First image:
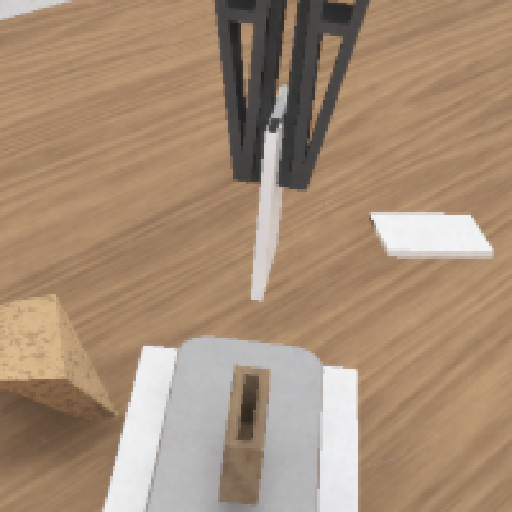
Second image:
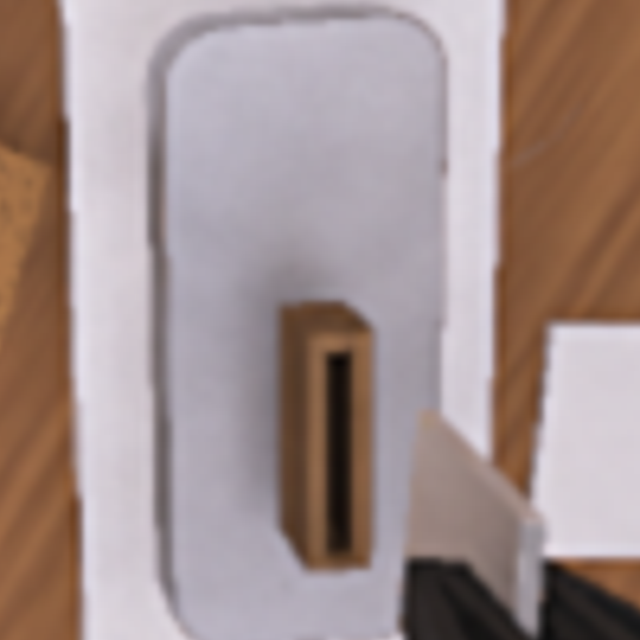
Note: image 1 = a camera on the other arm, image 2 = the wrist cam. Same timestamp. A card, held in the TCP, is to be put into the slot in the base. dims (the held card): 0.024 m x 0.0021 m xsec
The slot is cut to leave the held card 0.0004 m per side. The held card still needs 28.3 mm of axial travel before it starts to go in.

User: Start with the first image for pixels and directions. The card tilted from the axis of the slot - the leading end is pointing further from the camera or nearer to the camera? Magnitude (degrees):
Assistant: Nearer, 0.6°
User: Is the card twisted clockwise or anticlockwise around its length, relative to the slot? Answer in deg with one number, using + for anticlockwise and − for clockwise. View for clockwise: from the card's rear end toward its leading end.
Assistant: -4.2
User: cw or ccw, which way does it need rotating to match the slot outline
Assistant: ccw
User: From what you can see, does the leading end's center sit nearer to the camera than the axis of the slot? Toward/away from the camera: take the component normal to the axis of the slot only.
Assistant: No
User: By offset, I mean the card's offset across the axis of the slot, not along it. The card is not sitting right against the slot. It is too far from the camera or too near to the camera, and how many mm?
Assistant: Too far from the camera, by 3 mm.
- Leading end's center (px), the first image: (264, 271)
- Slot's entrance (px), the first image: (248, 404)
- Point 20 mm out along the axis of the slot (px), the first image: (258, 316)
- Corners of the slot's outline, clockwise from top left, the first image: (245, 371), (259, 372), (252, 440), (237, 438)
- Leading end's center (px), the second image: (416, 521)
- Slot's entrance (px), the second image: (341, 455)
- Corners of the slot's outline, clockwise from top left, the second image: (328, 353), (355, 351), (353, 553), (328, 555)
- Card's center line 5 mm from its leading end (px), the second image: (431, 538)
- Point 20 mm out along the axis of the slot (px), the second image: (391, 517)
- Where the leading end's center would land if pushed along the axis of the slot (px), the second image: (342, 432)
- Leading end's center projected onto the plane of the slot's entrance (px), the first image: (250, 397)
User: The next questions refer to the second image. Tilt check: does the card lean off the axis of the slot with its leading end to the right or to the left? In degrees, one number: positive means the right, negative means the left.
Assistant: 1.0
